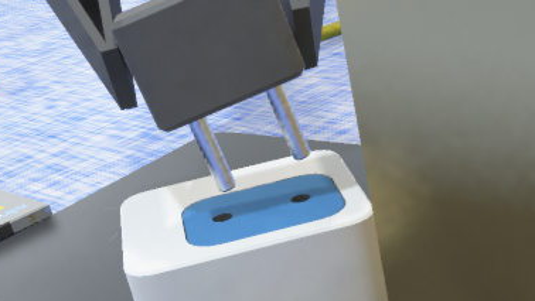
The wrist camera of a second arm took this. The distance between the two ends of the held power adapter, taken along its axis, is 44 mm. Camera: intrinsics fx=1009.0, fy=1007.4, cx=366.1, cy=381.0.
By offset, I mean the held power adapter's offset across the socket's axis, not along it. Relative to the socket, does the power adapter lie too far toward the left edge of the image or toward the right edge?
It lies too far toward the right edge.
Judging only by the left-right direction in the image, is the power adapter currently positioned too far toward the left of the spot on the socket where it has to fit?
No
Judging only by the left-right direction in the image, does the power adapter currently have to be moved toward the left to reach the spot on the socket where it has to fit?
Yes
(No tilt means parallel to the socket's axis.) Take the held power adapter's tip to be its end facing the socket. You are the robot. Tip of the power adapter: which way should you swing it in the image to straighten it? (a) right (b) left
b
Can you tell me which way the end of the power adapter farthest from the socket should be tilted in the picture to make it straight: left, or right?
Right
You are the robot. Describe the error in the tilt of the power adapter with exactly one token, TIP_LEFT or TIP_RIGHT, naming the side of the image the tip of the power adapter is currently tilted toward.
TIP_RIGHT
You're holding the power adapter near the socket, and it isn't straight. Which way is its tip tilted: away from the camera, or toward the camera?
toward
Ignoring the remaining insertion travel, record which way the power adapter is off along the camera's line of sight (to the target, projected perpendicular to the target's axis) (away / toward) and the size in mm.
Away, 2.3 mm
